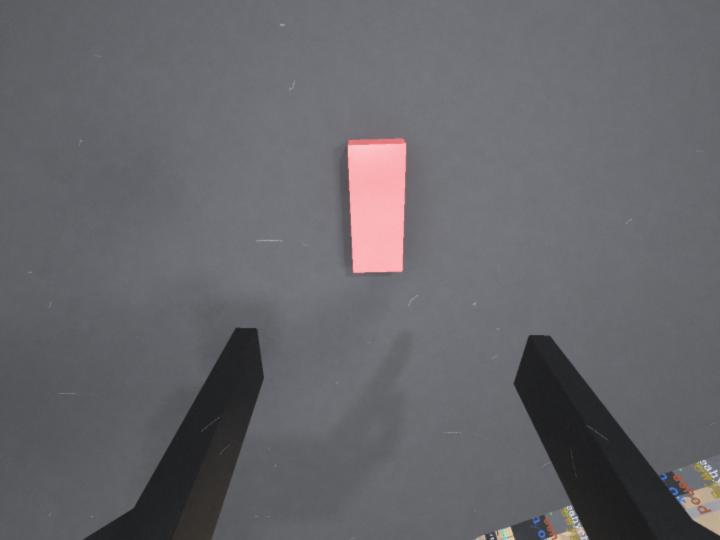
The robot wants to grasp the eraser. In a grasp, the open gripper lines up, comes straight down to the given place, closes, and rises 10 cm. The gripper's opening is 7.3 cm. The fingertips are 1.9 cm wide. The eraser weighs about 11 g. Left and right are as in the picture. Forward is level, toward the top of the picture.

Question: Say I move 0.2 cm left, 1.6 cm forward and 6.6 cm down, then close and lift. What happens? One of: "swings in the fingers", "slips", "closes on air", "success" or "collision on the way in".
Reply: success

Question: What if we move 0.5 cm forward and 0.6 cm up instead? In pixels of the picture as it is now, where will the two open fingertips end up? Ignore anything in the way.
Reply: [252, 353] and [533, 360]

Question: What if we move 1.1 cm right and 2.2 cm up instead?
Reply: [284, 421] and [605, 428]

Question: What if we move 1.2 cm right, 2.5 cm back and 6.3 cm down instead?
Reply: [326, 304] and [482, 308]

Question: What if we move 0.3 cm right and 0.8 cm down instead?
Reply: [277, 336] and [520, 342]

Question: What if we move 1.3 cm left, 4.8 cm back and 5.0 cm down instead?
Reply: [273, 359] and [430, 363]

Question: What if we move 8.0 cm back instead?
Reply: [288, 512] and [476, 516]

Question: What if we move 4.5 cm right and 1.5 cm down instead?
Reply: [416, 322] and [646, 328]
